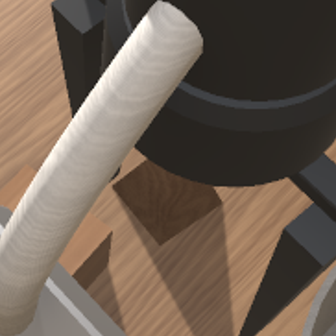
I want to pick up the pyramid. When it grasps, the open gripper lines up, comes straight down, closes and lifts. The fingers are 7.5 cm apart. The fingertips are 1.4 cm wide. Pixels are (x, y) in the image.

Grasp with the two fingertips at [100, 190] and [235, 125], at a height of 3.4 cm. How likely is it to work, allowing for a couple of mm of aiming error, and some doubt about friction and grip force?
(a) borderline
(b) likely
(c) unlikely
b
